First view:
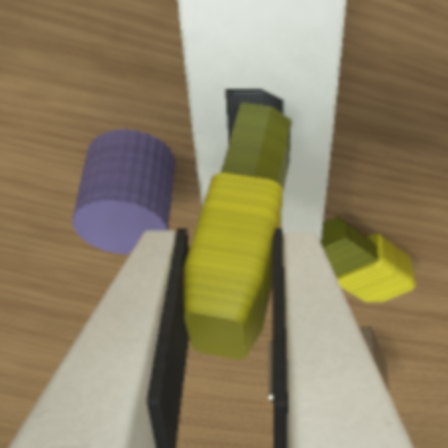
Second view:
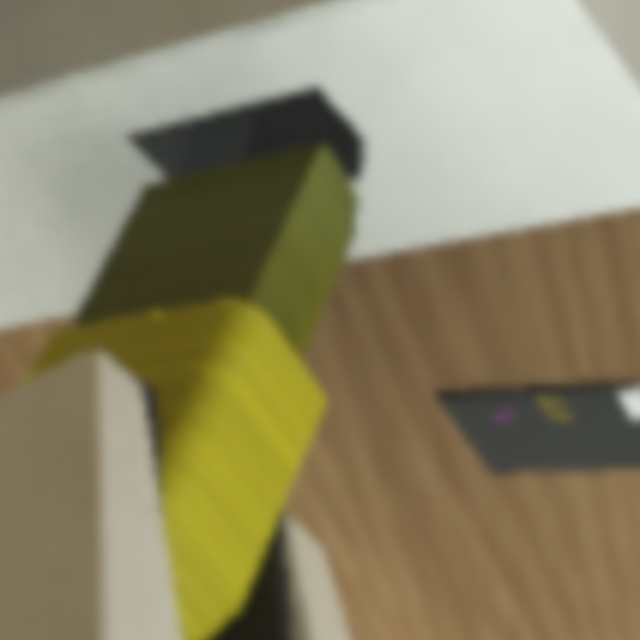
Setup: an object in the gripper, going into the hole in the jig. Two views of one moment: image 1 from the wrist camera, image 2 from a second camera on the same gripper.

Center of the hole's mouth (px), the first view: (255, 123)
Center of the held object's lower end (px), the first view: (266, 136)
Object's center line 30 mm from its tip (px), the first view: (230, 282)
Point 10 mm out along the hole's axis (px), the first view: (254, 166)
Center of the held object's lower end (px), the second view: (262, 205)
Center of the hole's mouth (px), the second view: (257, 152)
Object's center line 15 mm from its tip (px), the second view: (191, 355)
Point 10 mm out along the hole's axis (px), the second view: (225, 264)
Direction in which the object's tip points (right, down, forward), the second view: [0.38, -0.78, 0.50]
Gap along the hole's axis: 3 mm
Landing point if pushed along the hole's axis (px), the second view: (272, 169)
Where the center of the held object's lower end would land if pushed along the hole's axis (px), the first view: (266, 123)

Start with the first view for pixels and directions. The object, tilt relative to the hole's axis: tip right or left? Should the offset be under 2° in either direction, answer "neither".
Right

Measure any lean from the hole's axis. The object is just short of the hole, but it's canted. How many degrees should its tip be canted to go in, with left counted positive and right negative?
+11°

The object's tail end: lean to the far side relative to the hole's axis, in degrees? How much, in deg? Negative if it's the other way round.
0
